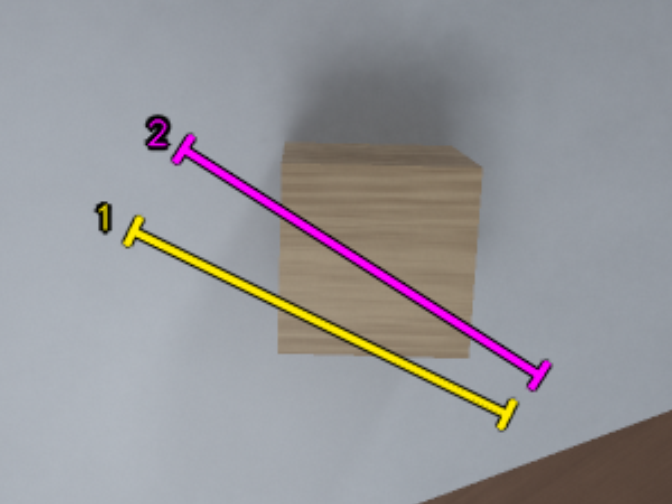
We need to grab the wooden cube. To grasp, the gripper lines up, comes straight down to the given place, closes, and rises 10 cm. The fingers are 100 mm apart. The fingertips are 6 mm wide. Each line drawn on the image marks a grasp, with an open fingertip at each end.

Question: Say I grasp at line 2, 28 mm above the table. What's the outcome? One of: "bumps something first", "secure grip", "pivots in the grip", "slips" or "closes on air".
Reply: secure grip
